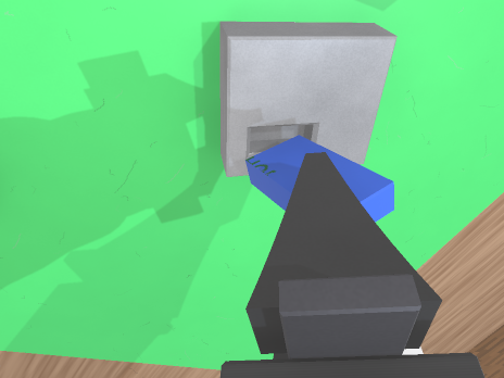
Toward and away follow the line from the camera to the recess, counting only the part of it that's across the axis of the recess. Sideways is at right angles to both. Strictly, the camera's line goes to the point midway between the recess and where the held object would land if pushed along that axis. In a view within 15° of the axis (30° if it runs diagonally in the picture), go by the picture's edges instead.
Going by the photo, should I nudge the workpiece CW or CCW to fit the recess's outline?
Nudge it 11° CW.
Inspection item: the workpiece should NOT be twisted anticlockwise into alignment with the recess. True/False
True
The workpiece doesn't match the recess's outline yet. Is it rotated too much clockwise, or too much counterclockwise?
It's rotated too much counterclockwise.
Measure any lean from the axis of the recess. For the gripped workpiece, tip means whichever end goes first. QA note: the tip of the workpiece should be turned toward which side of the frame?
Right
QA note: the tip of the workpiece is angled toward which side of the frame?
Left
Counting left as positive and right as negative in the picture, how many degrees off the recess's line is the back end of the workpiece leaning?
-21°
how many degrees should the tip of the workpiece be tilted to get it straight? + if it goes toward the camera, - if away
+3°
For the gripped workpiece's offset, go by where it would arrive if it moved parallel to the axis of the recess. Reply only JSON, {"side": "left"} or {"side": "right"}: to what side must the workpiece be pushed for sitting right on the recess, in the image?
{"side": "right"}
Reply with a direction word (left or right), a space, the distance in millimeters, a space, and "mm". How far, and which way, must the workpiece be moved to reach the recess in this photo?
right 6.6 mm
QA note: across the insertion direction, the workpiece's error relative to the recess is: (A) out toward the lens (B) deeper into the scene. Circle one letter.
B
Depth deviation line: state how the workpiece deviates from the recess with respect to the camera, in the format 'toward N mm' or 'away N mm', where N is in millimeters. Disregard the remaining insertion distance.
away 1.8 mm
